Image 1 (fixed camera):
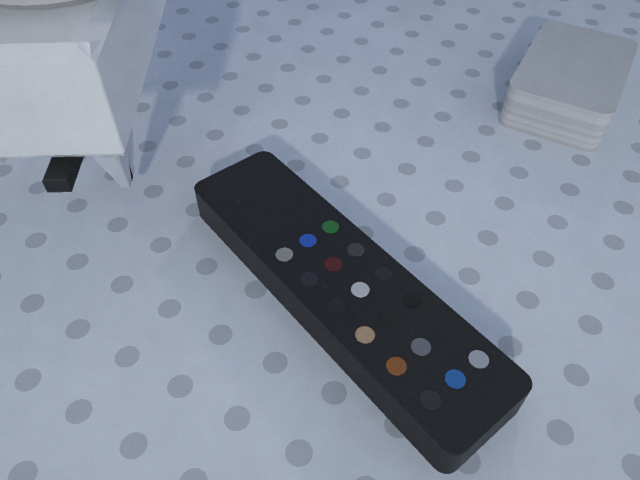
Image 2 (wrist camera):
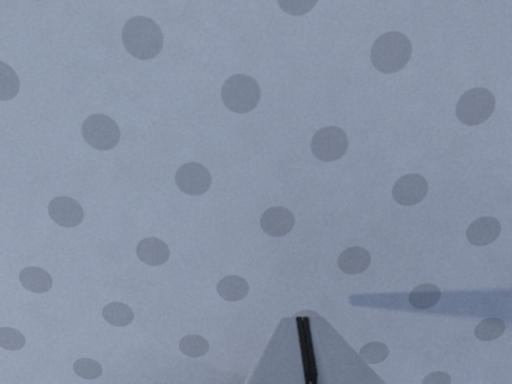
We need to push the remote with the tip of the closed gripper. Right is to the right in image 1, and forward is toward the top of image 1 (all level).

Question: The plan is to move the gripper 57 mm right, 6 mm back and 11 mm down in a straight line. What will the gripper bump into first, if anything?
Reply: The remote
